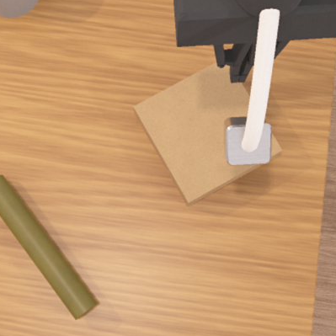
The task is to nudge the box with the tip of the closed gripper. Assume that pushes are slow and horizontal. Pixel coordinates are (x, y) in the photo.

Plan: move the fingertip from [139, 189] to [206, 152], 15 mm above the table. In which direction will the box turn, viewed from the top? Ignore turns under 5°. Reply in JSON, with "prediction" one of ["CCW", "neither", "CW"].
{"prediction": "CCW"}
